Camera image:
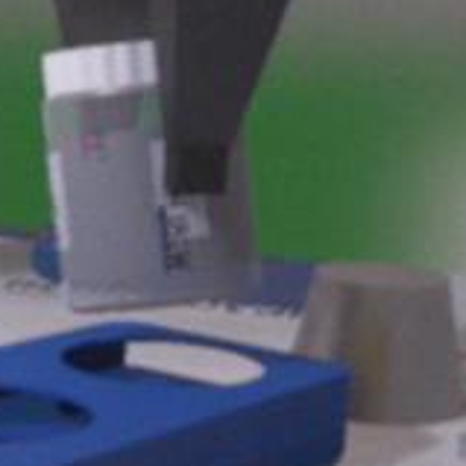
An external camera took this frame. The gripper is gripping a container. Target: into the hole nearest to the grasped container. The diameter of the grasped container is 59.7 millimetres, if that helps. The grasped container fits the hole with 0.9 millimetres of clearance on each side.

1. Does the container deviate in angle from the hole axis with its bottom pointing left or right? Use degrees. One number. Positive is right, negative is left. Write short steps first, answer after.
Bottom at (163, 300)
50 mm back along its center line: (146, 136)
If it were straight, that would be at (175, 137)
The difference has a component of 29.0 px left
At about 3.33 px/mm, that's 29.0 / 3.33 = 8.7 mm
Its top leans asin(8.7 / 50) = 10° that way, so its bottom points right
Final answer: 10

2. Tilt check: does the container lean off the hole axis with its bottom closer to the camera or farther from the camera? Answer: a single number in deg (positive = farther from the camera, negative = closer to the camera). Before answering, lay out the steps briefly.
If it were straight, the container would be seen about 79° from end-on
It's seen about 86° from end-on
Its top leans 86 - 79 = 7° farther from the camera, so its bottom points closer to the camera
Final answer: -7
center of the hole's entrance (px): (162, 360)
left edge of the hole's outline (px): (59, 354)
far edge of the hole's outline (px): (164, 338)
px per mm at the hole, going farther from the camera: 0.8
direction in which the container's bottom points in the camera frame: [0.10, 0.99, 0.01]
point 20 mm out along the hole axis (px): (167, 295)
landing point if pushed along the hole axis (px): (160, 353)
